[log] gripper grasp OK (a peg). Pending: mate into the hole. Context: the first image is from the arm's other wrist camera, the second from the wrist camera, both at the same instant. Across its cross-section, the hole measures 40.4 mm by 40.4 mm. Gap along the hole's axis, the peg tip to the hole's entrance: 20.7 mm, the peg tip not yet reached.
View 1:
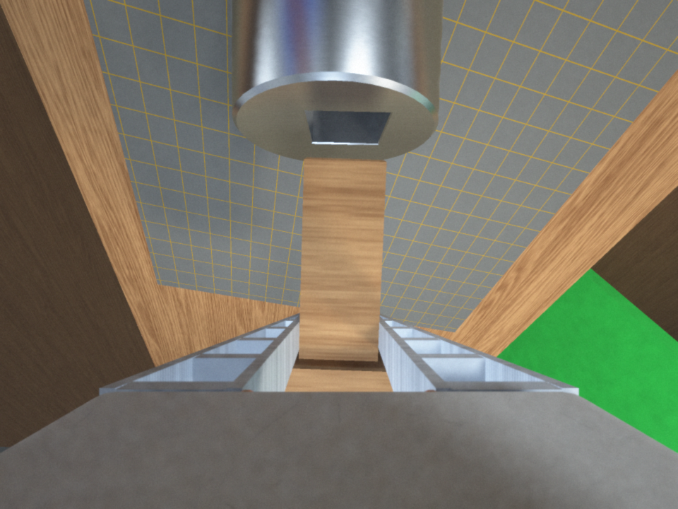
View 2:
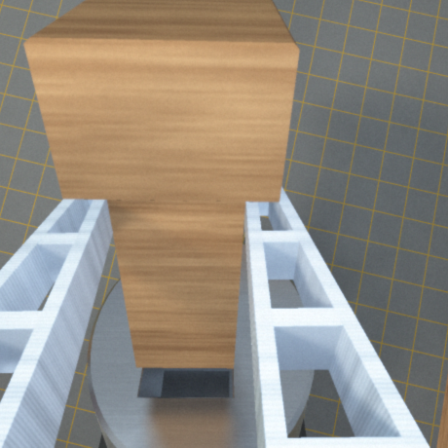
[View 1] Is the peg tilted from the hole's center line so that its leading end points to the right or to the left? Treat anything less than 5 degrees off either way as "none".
none
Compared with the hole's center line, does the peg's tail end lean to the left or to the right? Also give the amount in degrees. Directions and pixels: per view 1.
1 degree left
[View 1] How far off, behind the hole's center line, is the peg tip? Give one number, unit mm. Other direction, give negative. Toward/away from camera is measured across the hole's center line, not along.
0.0
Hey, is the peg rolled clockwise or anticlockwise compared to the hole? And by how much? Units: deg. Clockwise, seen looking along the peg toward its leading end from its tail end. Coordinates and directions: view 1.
0 degrees
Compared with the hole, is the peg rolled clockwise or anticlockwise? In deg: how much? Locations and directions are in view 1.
0 degrees
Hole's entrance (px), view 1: (346, 130)
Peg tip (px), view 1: (344, 169)
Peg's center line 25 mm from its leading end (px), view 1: (342, 215)
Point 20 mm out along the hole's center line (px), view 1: (345, 167)
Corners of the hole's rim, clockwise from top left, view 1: (304, 111), (391, 113), (377, 144), (312, 143)
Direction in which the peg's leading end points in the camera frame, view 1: [0.04, -1.00, -0.06]
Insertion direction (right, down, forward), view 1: [0.02, -1.00, -0.06]
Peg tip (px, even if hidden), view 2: (189, 320)
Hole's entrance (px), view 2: (189, 345)
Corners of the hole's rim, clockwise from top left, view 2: (155, 303), (231, 304), (232, 396), (138, 396)
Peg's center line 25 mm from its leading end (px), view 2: (187, 285)
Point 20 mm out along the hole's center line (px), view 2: (188, 320)
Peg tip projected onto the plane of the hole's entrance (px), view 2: (190, 345)
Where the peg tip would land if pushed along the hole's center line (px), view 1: (345, 130)
